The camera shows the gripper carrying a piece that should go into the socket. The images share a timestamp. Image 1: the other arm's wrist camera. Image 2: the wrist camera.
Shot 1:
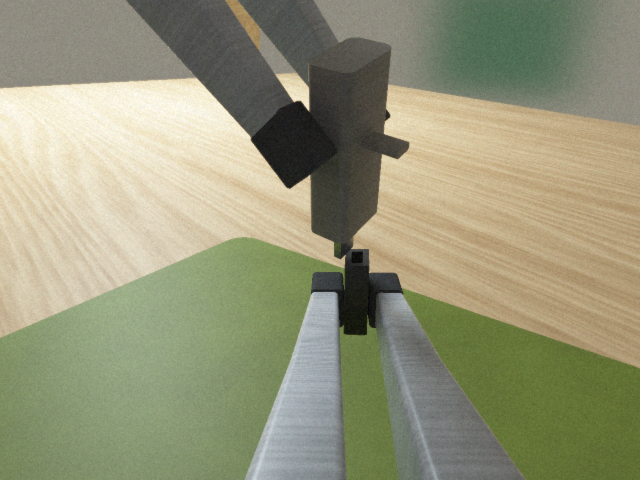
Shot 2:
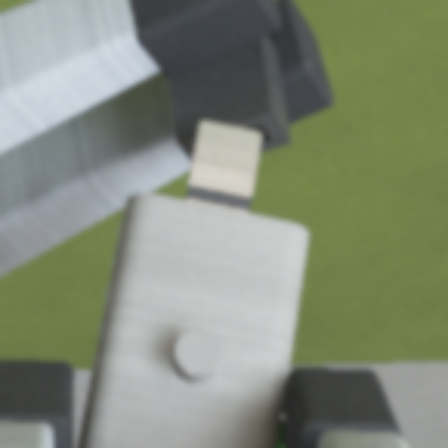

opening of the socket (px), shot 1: (357,257)
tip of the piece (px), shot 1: (343,252)
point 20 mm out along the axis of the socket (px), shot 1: (359,192)
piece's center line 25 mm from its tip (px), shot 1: (346,181)
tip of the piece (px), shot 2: (230,130)
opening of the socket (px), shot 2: (234,143)
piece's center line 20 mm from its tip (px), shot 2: (201,293)
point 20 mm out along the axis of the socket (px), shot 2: (256,292)
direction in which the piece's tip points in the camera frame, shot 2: [0.18, -0.91, 0.37]
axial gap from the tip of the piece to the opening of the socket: 1.1 mm
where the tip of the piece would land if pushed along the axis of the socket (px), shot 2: (228,122)
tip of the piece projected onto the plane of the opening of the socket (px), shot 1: (343,255)
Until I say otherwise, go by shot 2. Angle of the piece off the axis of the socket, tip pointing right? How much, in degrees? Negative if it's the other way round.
16
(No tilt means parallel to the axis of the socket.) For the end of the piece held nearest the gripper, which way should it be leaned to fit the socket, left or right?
right
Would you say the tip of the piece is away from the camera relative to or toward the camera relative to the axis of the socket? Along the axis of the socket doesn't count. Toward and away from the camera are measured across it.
toward
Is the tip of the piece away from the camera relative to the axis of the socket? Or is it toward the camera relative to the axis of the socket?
toward
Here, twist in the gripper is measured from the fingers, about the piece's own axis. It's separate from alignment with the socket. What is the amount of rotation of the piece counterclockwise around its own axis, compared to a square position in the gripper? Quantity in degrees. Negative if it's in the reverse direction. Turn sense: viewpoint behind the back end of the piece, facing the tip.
-4
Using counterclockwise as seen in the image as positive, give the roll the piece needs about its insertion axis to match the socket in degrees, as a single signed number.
30
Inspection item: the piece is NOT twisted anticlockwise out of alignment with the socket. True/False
True
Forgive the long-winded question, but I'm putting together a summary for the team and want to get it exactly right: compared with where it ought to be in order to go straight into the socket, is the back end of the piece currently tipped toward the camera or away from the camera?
Away
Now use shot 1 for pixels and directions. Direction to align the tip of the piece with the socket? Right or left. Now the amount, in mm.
4.1 mm right
